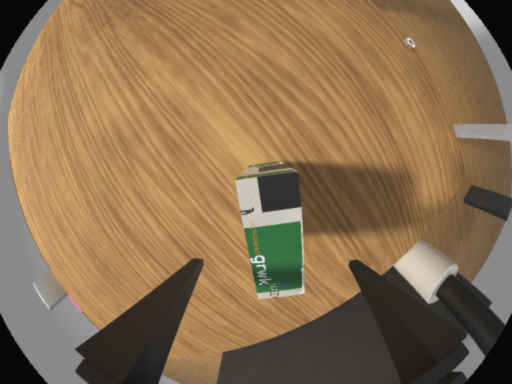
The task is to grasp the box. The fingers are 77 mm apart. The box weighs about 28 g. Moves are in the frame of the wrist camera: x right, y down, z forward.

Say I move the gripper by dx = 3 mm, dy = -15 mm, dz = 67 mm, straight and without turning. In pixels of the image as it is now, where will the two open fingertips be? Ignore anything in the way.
[227, 215] and [315, 218]

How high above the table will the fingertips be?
1 mm

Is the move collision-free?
No.

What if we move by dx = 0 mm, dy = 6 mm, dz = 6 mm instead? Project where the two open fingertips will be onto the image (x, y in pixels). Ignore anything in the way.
[207, 267] and [342, 268]

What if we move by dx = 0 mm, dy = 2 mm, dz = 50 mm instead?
[221, 240] and [318, 242]

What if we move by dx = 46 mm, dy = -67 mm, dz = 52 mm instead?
[280, 152] and [365, 159]
